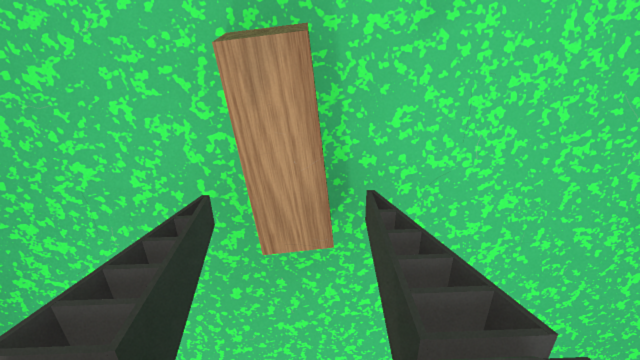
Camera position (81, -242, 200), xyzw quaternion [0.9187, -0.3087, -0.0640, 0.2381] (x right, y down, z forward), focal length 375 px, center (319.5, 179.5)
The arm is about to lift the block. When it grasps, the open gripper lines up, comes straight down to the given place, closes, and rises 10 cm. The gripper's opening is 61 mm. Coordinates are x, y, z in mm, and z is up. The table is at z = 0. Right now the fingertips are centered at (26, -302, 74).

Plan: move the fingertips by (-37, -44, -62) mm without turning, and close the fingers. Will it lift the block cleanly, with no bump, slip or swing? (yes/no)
yes
